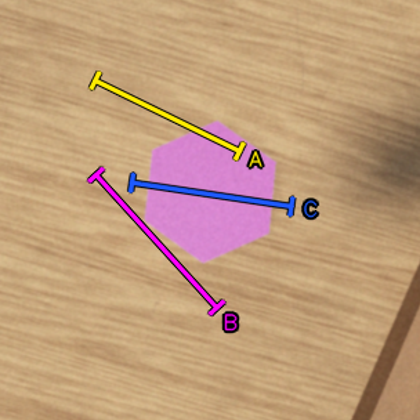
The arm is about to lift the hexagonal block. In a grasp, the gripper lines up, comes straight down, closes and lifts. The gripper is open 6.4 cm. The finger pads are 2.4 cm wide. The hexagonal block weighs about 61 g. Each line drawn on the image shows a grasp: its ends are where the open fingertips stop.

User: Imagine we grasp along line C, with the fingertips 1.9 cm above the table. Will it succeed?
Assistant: Yes
